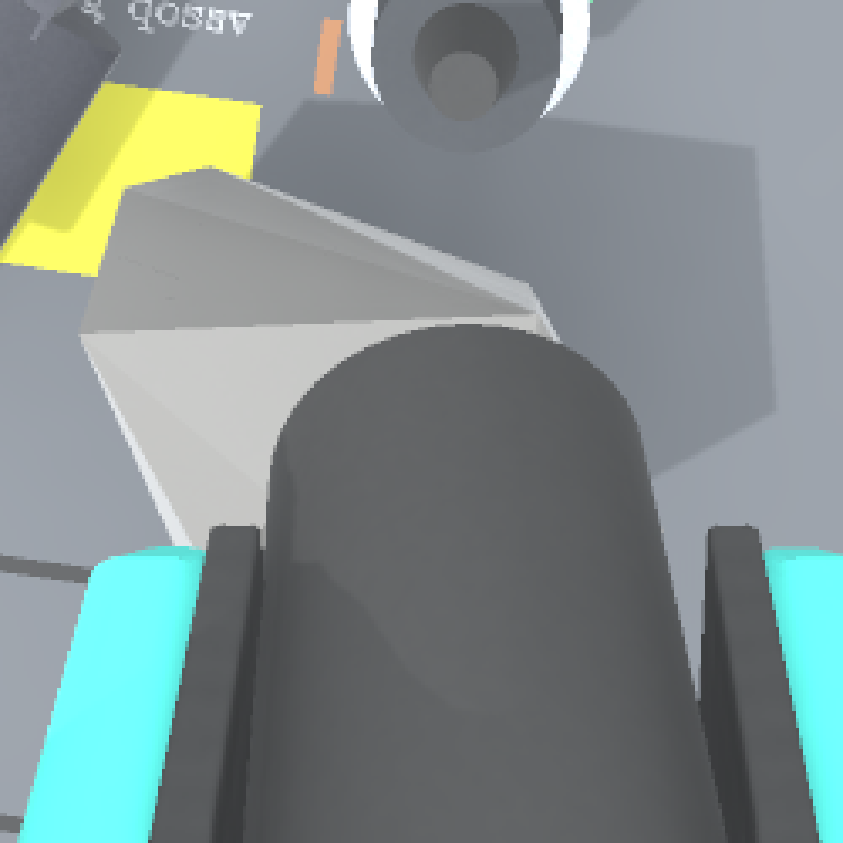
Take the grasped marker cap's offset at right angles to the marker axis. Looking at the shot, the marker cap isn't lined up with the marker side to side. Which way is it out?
Right
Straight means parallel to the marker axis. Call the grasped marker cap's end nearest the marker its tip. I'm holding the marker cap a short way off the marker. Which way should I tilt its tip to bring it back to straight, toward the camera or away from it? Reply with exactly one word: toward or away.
away
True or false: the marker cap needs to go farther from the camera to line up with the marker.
False
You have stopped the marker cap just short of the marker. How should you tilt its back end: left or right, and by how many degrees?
Left, 6°
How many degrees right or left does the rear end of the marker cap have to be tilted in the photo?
6° left.
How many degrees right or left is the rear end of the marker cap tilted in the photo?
6° right.
